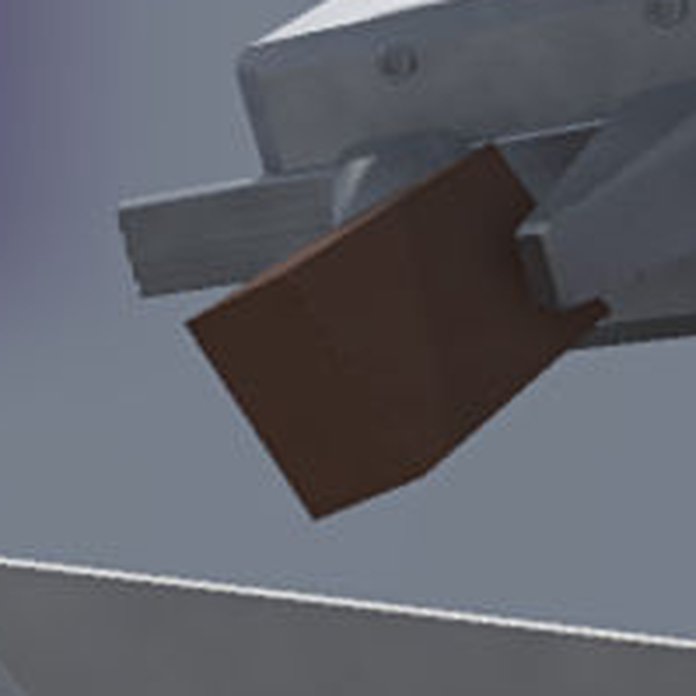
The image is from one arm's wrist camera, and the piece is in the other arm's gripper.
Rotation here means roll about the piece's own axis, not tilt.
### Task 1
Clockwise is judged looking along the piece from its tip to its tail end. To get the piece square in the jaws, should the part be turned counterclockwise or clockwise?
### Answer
Clockwise
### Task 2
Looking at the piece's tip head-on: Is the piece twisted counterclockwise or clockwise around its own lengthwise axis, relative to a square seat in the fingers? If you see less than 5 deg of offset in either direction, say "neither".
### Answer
Counterclockwise
